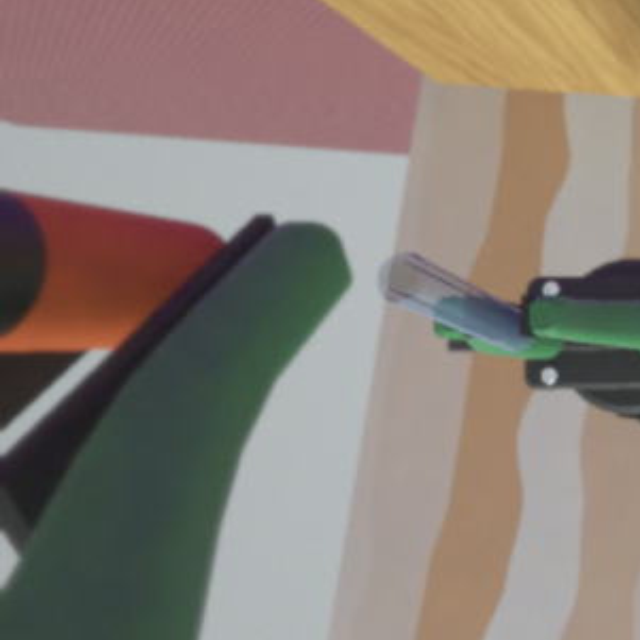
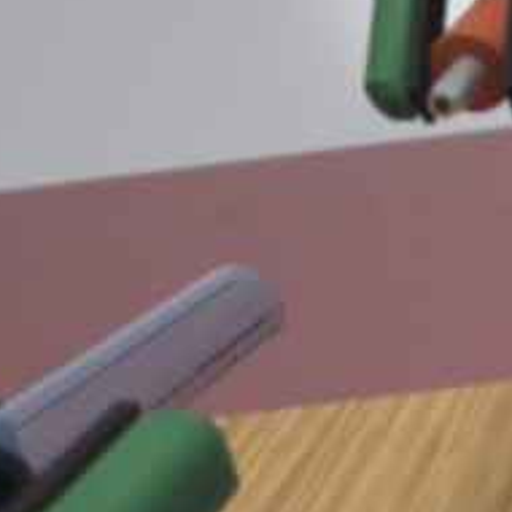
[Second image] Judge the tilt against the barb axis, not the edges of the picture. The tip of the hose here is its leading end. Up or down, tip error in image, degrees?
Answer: Down 10°

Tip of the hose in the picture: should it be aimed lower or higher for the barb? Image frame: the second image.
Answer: higher

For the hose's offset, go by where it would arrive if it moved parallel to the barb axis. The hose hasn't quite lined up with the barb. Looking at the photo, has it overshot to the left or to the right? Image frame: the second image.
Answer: It has overshot to the left.

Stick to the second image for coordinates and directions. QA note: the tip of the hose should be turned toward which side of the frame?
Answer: Right

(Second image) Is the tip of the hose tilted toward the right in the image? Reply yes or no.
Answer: no

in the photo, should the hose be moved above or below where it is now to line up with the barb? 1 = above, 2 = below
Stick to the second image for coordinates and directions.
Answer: 1

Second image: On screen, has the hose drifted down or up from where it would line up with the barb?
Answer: Down

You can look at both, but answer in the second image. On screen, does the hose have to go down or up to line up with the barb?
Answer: Up
